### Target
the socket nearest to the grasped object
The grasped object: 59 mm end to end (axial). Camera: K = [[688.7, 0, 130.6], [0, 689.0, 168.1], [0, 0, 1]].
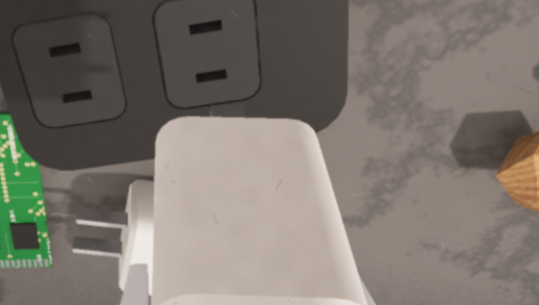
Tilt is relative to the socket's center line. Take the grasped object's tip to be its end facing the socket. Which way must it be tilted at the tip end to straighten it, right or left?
left
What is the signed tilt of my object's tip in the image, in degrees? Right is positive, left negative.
2.5°
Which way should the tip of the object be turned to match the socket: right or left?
Left
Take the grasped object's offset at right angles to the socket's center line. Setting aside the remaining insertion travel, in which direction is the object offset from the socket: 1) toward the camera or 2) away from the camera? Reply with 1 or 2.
2
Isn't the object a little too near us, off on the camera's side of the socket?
No
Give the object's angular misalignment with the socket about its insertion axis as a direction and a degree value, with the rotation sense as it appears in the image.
clockwise 10.0 deg
